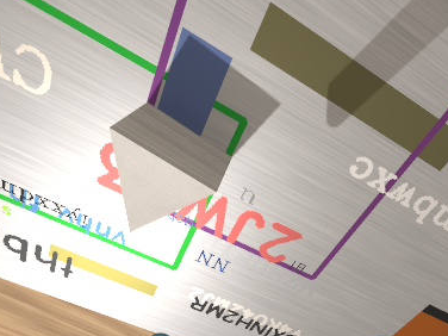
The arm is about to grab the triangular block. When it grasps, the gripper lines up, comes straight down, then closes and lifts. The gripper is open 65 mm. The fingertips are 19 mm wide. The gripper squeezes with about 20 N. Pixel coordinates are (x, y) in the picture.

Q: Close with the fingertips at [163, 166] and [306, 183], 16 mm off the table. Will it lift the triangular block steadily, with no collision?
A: No
